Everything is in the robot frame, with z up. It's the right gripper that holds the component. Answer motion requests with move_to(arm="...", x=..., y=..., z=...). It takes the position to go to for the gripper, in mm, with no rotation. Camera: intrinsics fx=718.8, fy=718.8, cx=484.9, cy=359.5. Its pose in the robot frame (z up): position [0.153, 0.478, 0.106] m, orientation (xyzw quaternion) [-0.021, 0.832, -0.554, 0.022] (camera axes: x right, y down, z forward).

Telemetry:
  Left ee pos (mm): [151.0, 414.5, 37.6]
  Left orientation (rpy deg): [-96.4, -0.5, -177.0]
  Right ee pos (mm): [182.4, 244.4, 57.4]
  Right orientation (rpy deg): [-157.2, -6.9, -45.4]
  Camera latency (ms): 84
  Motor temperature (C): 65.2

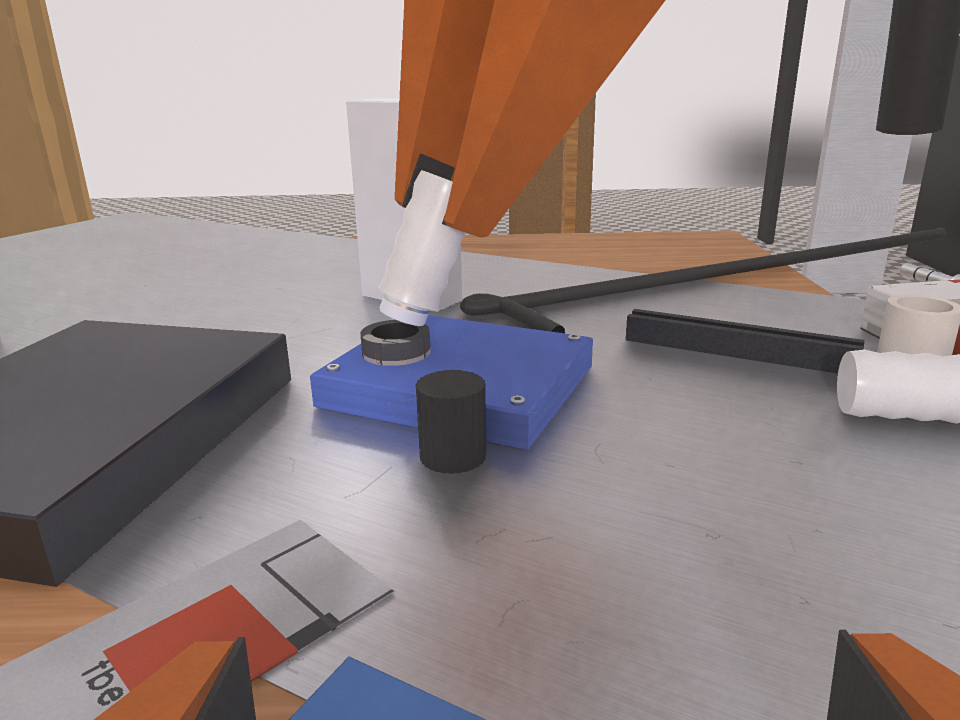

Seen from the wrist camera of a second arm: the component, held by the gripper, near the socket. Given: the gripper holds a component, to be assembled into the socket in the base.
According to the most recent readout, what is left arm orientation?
[-96.4, -0.5, -177.0]

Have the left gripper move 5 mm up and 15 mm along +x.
move_to(arm="left", x=166.0, y=414.5, z=42.6)
